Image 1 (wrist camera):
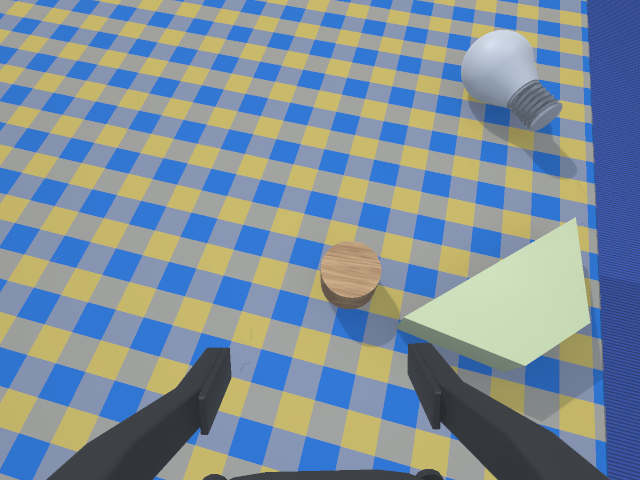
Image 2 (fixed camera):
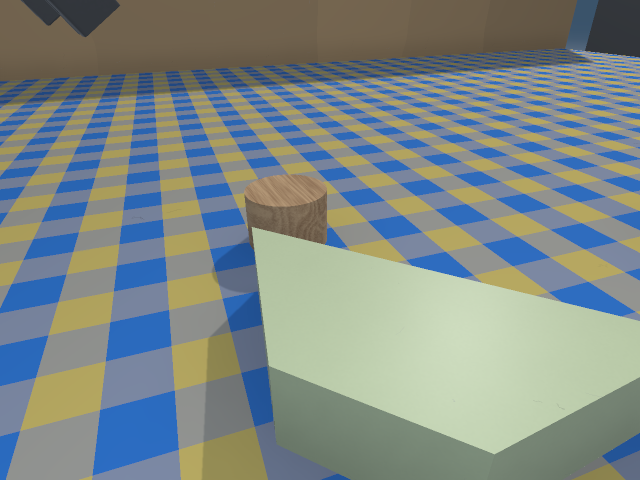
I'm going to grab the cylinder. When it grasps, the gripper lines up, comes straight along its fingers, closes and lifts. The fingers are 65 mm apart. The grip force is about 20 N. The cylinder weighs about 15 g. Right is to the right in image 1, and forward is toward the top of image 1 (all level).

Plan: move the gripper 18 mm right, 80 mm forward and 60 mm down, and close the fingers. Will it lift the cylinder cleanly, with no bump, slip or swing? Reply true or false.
false

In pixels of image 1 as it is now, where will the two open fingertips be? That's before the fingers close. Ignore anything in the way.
[295, 237] and [404, 235]
